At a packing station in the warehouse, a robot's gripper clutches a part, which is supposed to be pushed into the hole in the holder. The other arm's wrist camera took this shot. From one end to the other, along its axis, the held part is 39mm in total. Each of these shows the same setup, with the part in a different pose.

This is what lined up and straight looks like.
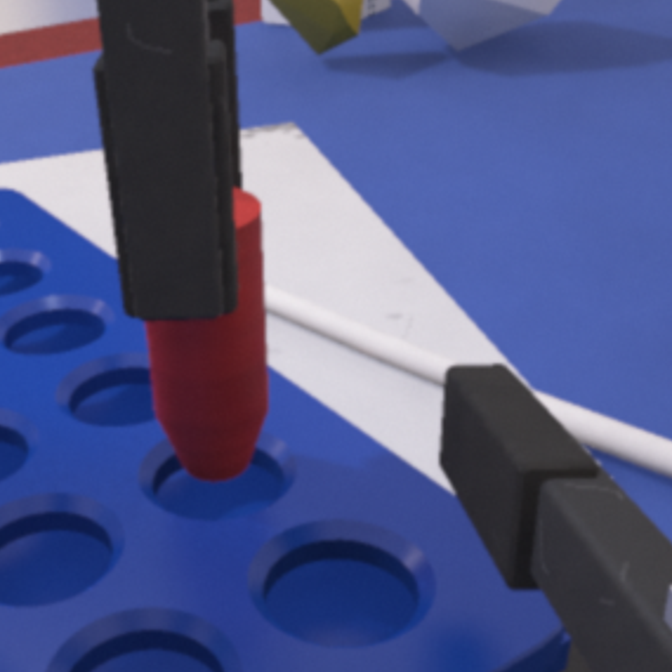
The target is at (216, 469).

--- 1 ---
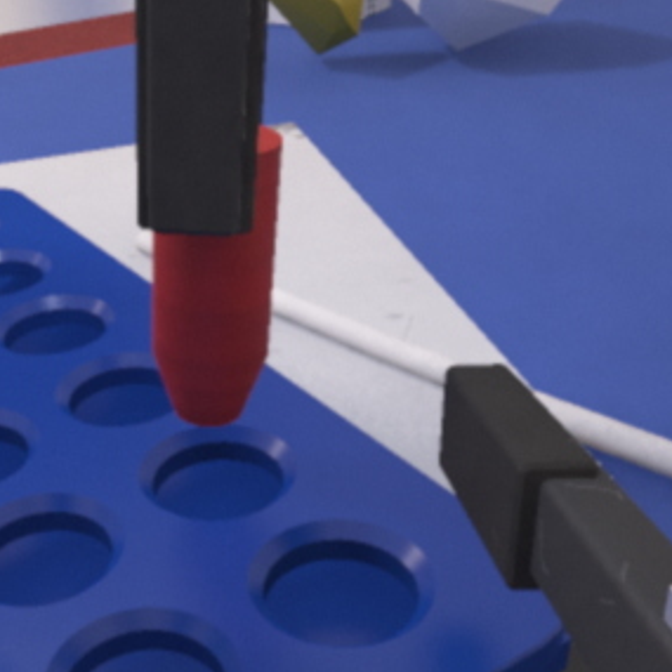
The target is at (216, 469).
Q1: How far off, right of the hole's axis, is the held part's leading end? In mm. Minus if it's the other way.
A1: -0.5

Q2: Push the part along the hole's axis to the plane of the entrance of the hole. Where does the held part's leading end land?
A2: (212, 461)

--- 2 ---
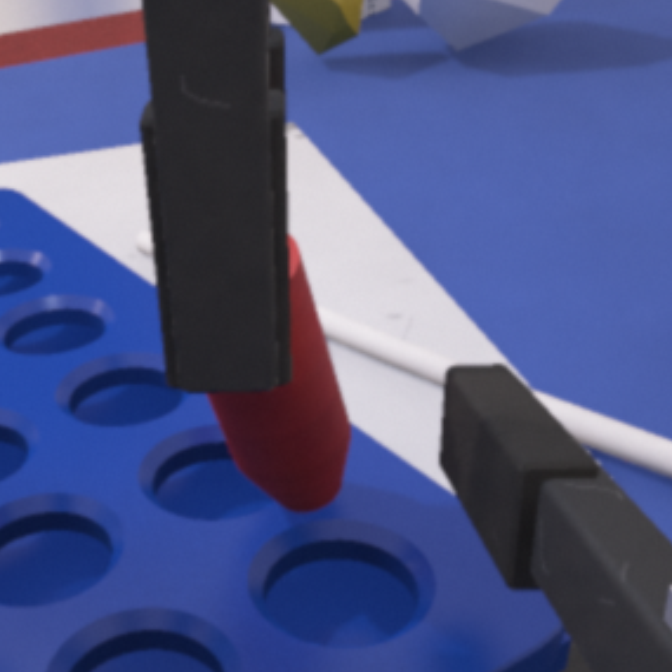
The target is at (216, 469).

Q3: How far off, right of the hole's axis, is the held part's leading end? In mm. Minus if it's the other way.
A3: 12.8

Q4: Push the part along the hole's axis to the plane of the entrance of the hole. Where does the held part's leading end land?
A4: (308, 494)

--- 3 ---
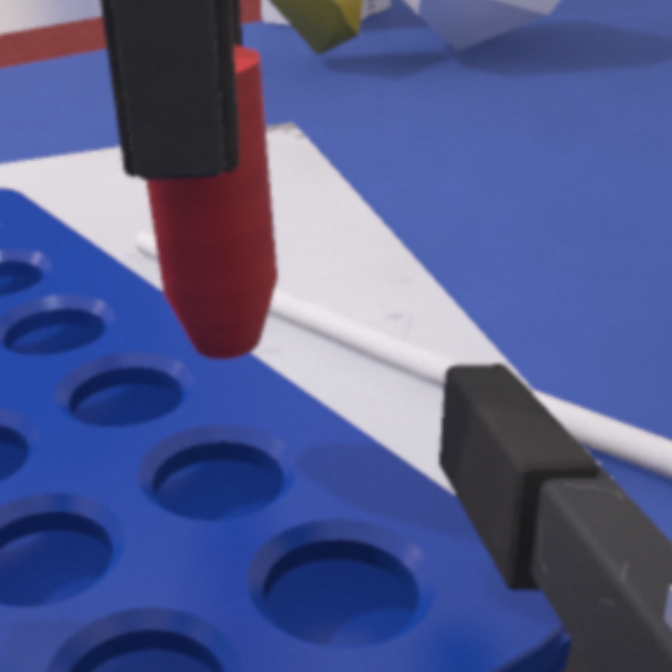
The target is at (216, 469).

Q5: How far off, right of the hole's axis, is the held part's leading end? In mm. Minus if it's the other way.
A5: 2.8

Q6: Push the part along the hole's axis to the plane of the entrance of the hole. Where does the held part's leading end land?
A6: (233, 438)
